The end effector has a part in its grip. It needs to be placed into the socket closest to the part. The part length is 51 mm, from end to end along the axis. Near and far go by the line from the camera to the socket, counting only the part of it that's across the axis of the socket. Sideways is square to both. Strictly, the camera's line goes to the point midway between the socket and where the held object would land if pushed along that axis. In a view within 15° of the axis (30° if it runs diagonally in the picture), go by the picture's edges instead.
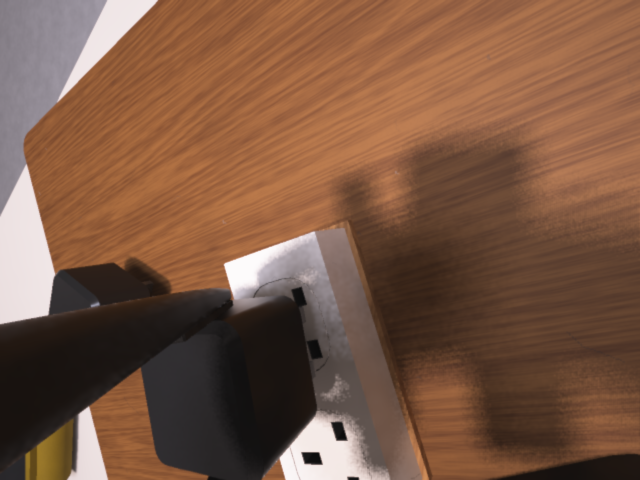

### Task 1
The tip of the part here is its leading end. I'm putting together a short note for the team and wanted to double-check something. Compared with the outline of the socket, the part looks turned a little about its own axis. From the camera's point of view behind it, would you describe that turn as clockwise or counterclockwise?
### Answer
Clockwise

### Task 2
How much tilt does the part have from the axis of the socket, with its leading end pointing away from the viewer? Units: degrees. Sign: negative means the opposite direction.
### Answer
0
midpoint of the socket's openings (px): [288, 327]
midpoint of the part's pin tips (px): [286, 341]
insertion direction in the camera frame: [0.46, -0.08, 0.89]
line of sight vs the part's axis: 39°
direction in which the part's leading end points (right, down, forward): [0.46, -0.08, 0.89]
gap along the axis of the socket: 2 mm
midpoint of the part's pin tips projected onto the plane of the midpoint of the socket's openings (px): [289, 339]
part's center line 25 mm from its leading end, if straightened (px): [247, 366]
